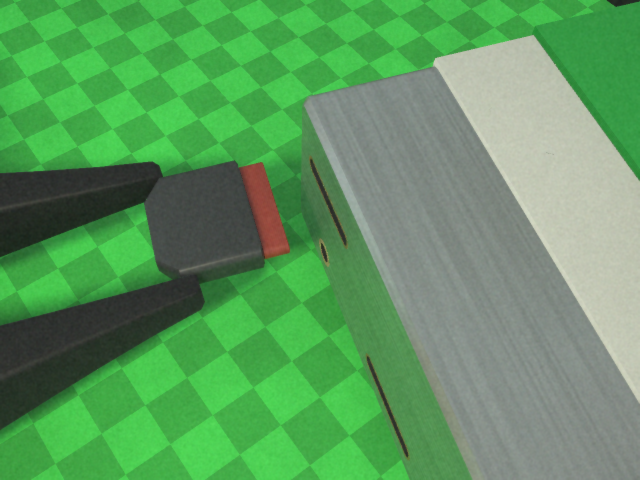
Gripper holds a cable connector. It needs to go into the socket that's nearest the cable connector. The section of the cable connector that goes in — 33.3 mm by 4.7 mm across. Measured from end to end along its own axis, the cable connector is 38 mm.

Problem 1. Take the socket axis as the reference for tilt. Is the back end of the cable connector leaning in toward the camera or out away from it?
away
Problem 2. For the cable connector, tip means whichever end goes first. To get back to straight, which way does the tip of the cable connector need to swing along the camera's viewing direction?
Away from the camera
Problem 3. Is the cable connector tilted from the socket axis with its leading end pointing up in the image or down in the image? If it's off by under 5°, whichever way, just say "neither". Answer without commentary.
neither
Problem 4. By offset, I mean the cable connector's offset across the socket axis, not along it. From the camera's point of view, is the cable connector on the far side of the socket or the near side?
The near side
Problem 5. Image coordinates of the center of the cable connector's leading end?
(275, 205)
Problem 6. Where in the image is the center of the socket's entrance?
(327, 200)
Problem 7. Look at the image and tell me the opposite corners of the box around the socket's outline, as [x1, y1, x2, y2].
[310, 158, 346, 245]
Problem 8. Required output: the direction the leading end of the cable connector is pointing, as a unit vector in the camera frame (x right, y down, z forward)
[0.96, -0.25, 0.14]
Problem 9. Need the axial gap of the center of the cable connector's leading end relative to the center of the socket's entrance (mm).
17
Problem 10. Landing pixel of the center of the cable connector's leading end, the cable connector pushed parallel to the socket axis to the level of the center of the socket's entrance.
(328, 191)
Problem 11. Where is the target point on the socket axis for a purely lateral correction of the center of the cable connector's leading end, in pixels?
(276, 214)
